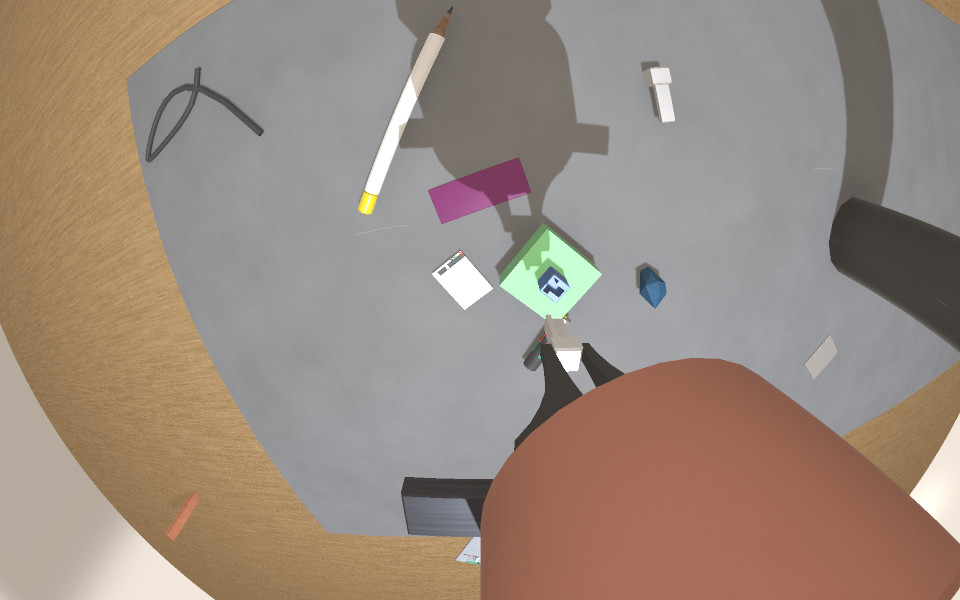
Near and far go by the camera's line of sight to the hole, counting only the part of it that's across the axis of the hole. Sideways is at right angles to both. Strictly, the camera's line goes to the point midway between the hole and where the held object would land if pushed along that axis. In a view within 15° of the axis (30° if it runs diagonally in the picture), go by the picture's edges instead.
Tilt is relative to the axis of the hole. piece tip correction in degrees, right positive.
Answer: 2
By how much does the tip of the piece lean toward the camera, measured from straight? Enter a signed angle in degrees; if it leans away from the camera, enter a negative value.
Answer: 3°
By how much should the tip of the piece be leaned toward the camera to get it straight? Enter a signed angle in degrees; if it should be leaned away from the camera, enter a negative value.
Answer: -3°
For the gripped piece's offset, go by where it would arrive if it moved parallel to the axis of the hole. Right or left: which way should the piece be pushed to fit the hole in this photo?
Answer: It should be pushed to the right.
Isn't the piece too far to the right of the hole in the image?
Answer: No
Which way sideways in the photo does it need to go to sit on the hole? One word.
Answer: right
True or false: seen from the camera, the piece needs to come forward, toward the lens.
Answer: True
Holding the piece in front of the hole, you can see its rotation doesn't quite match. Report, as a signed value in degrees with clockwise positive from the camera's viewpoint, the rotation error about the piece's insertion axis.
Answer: -37 degrees
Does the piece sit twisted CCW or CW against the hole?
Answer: It sits twisted 37° CCW.
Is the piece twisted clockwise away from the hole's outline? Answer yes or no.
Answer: No
